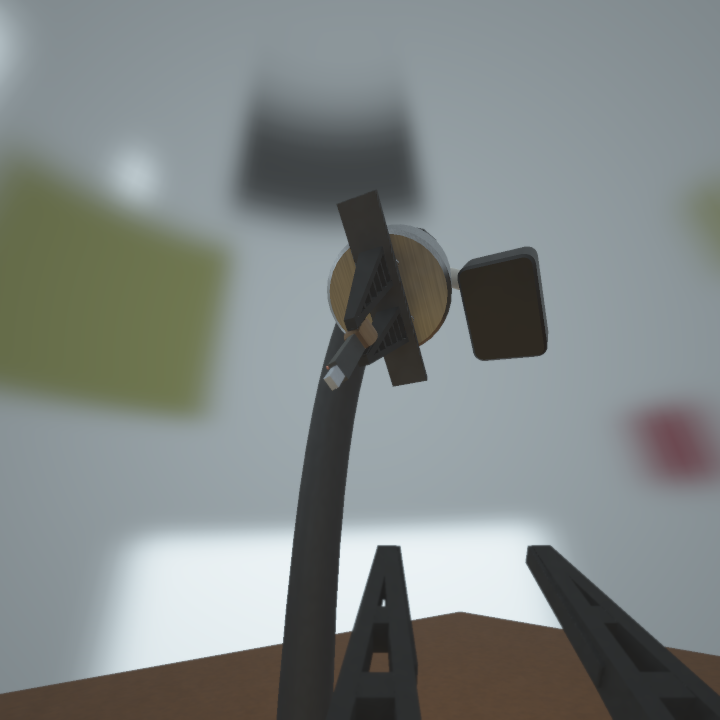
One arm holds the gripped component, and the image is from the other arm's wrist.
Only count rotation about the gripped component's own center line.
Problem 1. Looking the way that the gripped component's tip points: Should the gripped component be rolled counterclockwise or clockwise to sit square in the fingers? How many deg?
counterclockwise, 17°
